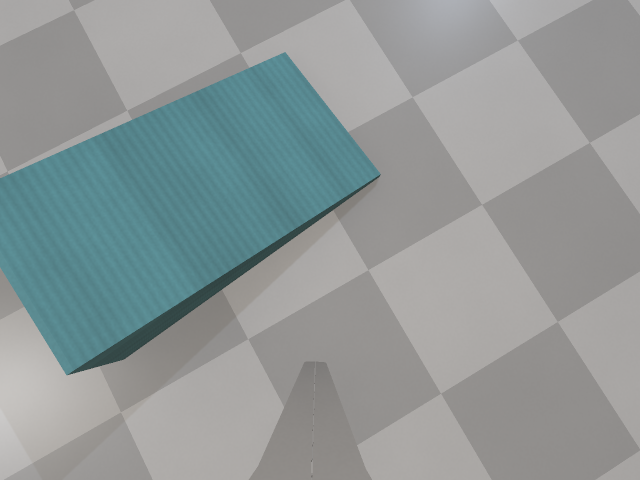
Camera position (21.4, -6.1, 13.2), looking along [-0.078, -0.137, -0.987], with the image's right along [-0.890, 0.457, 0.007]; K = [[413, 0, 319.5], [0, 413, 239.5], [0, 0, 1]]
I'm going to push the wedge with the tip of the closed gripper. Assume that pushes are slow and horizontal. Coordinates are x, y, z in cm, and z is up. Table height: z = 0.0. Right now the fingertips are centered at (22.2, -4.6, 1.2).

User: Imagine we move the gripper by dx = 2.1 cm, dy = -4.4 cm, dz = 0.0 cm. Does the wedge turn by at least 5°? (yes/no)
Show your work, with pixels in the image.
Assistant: The push goes from (315, 367) to (180, 263).
In the image, it goes mostly left.
The center of mass is at (163, 216).
The push's line passes below the center of mass.
Pushing left, below the center of mass, turns it clockwise.
Answer: yes
